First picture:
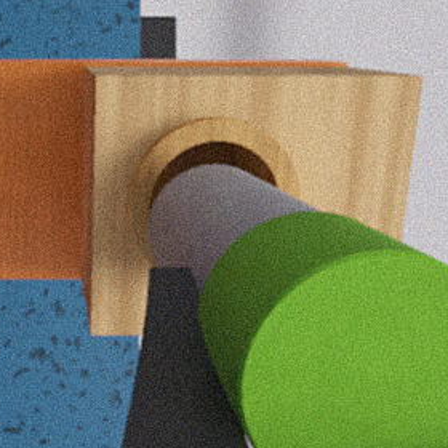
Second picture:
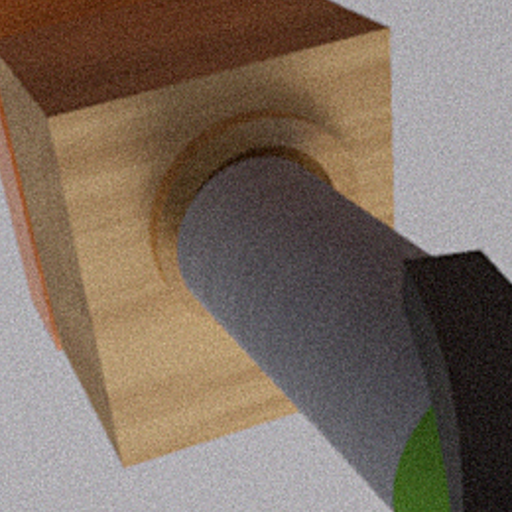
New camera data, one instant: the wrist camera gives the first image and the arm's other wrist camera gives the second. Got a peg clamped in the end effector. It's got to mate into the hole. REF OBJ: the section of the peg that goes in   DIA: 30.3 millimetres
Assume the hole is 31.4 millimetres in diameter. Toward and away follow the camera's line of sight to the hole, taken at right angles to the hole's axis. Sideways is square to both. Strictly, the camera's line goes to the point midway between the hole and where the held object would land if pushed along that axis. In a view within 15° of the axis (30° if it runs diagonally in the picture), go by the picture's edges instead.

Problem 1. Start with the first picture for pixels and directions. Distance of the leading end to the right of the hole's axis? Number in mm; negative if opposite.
-2
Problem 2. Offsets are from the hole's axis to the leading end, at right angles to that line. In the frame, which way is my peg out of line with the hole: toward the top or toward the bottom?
bottom
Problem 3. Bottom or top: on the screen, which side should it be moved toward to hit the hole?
top
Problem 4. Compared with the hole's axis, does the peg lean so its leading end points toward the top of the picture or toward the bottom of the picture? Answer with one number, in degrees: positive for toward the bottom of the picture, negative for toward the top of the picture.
2
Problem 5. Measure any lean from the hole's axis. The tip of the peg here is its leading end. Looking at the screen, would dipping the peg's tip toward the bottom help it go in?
No
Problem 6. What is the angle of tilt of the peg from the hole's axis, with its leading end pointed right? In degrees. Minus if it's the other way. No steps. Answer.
0
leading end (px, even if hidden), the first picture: x=210, y=227
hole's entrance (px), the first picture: x=214, y=206
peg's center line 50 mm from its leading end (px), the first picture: x=260, y=275
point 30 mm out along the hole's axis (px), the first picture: x=242, y=234
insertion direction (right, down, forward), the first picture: [0.00, -0.32, 0.95]
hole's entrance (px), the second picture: x=261, y=227
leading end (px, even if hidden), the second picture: x=250, y=235
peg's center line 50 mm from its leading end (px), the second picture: x=392, y=358
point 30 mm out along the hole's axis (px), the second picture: x=331, y=294
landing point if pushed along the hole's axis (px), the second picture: x=240, y=225
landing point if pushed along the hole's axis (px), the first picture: x=206, y=223
